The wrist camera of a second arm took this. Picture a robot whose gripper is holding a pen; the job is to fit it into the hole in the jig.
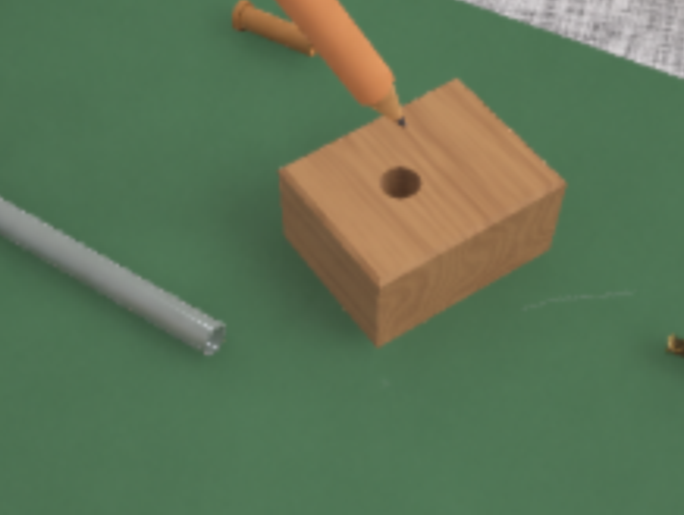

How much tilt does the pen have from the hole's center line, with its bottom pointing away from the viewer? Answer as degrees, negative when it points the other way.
5
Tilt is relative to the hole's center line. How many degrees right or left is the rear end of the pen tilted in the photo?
31° left.
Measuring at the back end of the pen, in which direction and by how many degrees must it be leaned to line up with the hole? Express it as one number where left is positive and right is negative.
-31°
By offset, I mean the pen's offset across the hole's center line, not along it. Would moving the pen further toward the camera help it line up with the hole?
Yes
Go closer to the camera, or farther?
Closer.
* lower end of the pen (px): [404, 125]
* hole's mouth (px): [400, 182]
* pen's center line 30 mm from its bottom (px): [337, 40]
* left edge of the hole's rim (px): [379, 182]
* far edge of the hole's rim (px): [401, 167]
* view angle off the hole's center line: 43°
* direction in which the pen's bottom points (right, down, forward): [0.55, 0.37, 0.75]
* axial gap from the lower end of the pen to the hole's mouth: 9.3 mm
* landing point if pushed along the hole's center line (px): [402, 154]
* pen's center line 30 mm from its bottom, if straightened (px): [410, 18]
